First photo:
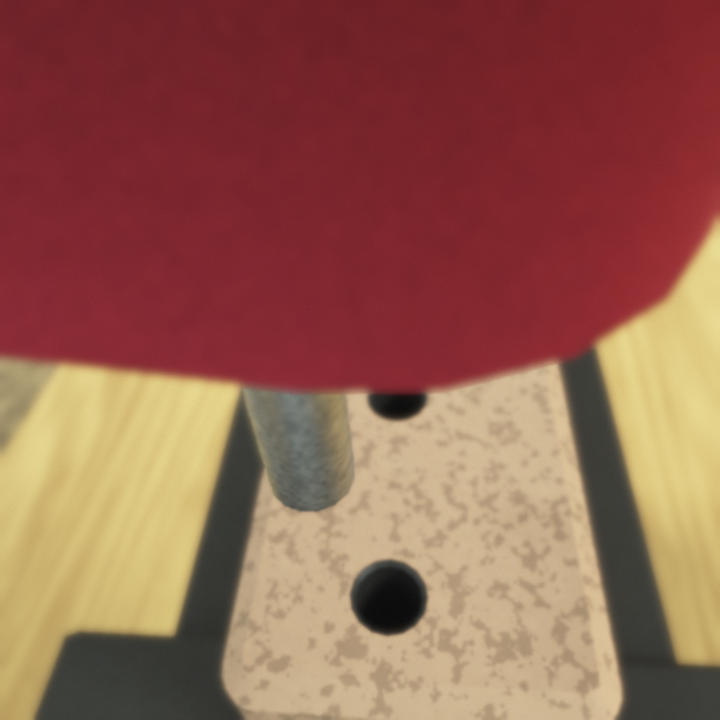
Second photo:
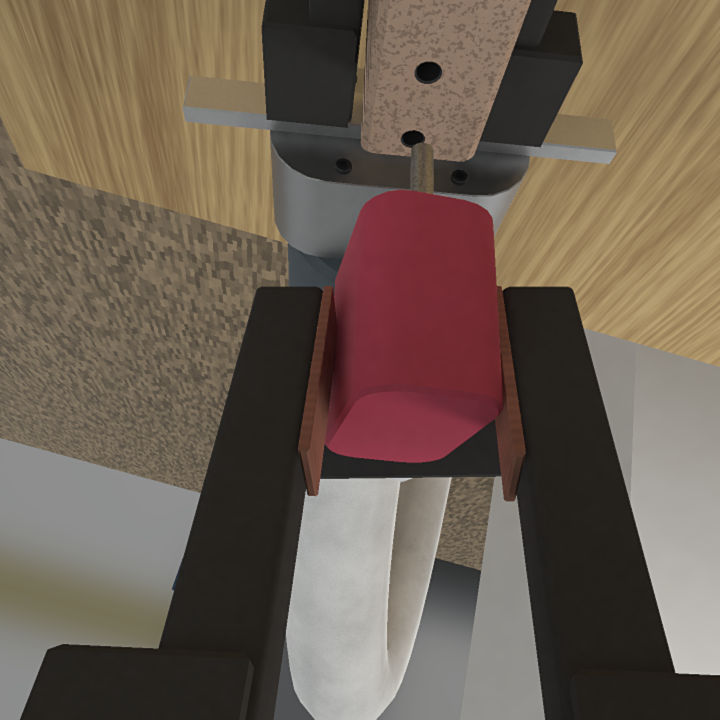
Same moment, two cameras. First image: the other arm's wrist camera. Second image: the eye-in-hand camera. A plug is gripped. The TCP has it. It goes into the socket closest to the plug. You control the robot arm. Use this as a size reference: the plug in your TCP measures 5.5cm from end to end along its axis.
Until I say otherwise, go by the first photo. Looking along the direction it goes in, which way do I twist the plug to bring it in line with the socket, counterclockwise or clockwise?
Twist it 7° counterclockwise.

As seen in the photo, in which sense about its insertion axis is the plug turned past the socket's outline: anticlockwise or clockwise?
clockwise

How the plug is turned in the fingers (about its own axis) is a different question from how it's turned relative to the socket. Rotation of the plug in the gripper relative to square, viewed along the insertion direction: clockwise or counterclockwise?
Clockwise

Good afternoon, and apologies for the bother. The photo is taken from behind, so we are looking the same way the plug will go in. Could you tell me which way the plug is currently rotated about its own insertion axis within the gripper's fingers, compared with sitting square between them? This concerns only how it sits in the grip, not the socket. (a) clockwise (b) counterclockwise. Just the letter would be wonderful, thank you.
a

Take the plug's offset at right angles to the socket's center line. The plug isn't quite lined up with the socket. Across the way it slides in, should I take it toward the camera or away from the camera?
away

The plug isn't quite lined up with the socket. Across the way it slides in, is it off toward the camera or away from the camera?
toward

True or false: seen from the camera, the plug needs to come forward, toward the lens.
False

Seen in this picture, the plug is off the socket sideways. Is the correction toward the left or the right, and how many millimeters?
Toward the right, 2.3 mm

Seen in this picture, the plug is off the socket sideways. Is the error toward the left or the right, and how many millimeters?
Toward the left, 2.3 mm
